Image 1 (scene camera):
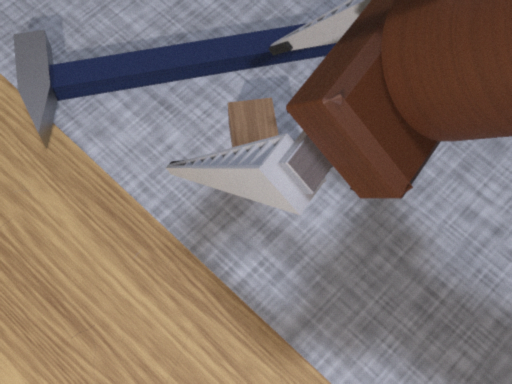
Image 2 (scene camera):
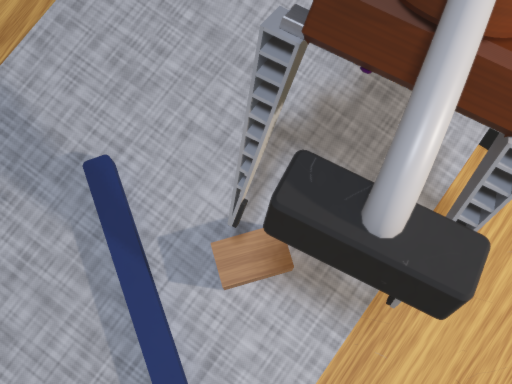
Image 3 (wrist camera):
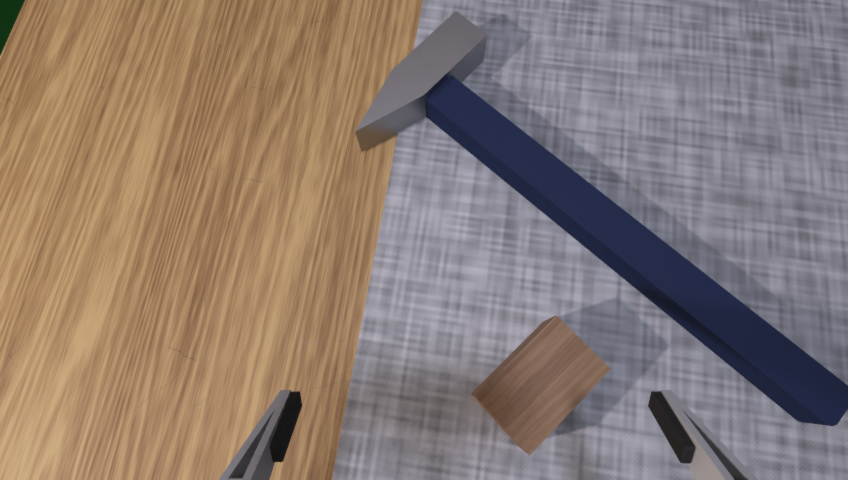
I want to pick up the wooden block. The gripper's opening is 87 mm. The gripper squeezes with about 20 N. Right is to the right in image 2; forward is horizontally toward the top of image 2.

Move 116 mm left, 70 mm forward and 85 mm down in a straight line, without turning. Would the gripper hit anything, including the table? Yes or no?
No
